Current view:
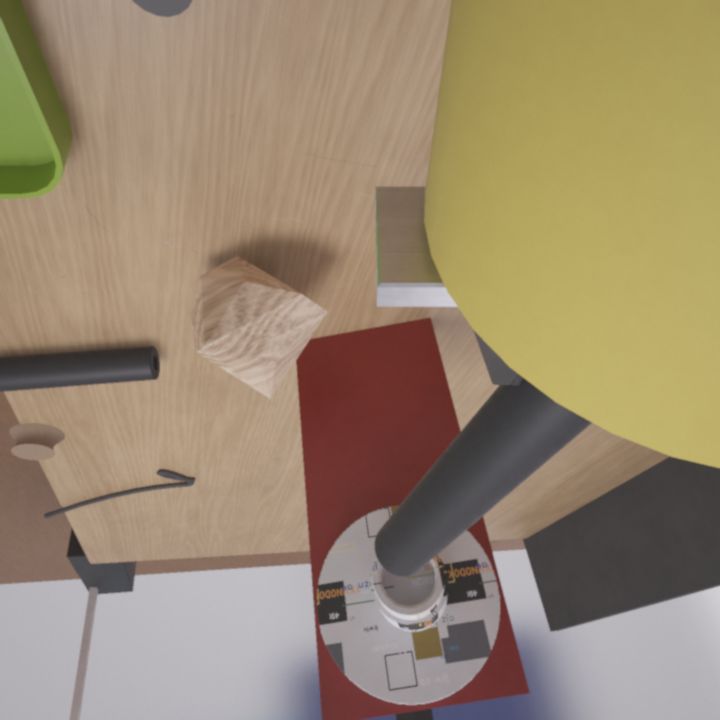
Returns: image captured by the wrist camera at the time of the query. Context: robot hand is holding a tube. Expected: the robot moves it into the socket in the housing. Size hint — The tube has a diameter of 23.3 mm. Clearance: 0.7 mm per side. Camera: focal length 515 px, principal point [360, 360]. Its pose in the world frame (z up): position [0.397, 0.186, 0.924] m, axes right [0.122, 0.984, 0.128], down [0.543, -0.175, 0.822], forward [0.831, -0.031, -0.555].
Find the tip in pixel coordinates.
[400, 548]
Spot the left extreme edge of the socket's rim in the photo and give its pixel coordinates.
[381, 576]
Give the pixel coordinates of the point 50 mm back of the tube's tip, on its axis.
[446, 501]
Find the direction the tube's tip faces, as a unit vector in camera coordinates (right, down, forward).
[-0.27, 0.61, 0.75]
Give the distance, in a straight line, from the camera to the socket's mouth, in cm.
25.5 cm
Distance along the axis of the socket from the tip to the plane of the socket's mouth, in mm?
Hard to tell from nearly end-on: roughly 14 to 41 mm. A side view would help.
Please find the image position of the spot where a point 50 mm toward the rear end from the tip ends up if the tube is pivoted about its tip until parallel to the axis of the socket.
[392, 514]
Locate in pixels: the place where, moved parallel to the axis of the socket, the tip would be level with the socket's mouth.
[402, 558]
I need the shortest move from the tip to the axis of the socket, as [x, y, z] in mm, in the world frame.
[0.0, 1.1, 7.6]
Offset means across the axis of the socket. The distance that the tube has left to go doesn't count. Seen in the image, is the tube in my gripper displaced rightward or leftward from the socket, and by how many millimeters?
Leftward, 2.1 mm
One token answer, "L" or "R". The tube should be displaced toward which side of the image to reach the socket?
R
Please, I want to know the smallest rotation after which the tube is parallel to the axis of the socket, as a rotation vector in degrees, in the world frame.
[0, 3, 23]
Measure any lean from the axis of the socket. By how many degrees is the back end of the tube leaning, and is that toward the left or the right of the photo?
23°, toward the right.
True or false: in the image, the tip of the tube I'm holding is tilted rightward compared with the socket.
False
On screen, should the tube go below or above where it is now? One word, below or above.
below
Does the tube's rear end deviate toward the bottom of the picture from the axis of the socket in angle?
no
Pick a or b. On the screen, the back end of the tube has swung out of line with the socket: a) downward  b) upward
b
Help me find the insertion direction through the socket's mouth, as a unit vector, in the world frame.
[1.00, 0.00, 0.00]
